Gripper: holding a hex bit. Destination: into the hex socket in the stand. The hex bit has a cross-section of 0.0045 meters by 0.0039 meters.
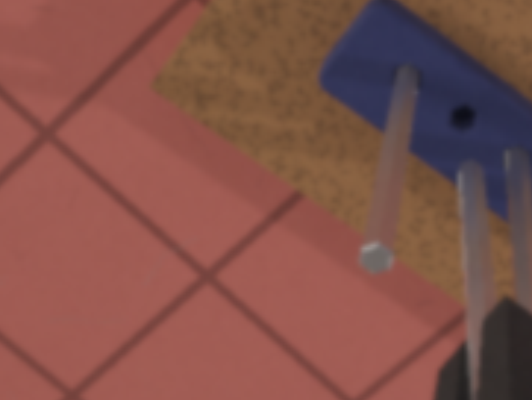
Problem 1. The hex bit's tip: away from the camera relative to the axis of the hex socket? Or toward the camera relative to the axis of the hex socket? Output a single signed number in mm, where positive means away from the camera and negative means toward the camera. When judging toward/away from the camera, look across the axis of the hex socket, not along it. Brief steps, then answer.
Tip at (470, 170), hex socket at (463, 119)
Gap along the axis ≈ 11.5 mm
Pushed straight in, it lands at (470, 146)
Its miss has a component of 27.2 px away from the camera
Scale that way ≈ 5.13 px/mm
Offset = 27.2 / 5.13 = 5.3 mm
Final answer: 5.3
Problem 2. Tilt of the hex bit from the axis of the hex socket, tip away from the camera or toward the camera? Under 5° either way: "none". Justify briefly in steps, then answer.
If it were straight, the hex bit would be seen about 22° from end-on
It's seen about 22° from end-on
Its tail end leans 22 - 22 = 0°
Final answer: none
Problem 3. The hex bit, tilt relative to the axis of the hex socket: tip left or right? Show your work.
Tip at (470, 170)
50 mm back along its center line: (481, 308)
If it were straight, that would be at (468, 309)
The difference has a component of 13.1 px right
At about 7.32 px/mm, that's 13.1 / 7.32 = 1.8 mm
Its tail end leans asin(1.8 / 50) = 2° that way, so its tip points left
Final answer: left
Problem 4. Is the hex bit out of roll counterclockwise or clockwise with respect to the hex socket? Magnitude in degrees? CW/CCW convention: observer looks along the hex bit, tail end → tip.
Can't tell exactly from this view: somewhere between 9° clockwise and 21° counterclockwise. A closer look or another angle would help.
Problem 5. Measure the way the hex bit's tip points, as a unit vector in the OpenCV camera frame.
[-0.04, -0.37, 0.93]
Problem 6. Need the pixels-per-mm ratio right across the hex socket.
5.5
